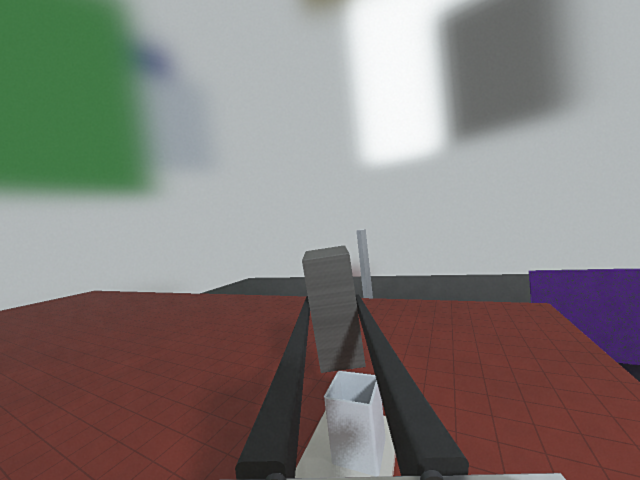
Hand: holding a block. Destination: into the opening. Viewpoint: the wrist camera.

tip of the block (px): (341, 356)
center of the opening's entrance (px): (352, 386)
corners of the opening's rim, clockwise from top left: (339, 372), (377, 376), (369, 404), (326, 396)
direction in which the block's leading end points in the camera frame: [0.16, 0.98, 0.14]
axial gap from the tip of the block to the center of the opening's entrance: 33.9 mm
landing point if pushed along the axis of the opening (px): (346, 401)
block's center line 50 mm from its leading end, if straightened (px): (334, 290)

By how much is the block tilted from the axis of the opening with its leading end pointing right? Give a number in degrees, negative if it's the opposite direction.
2

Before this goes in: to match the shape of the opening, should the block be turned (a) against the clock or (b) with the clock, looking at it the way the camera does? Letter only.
b

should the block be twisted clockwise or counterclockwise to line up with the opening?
clockwise

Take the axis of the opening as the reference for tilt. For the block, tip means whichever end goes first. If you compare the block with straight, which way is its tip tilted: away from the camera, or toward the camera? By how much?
Away from the camera, 6 degrees

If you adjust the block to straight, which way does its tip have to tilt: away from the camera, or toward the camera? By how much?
Toward the camera, 6 degrees

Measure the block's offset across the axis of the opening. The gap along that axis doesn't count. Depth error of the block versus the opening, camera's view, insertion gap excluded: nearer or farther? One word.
nearer

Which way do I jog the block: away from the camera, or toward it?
away

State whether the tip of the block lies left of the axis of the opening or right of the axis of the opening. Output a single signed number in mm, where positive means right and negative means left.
-6.0

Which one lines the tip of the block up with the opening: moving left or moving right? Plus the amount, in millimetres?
right, 6.0 mm
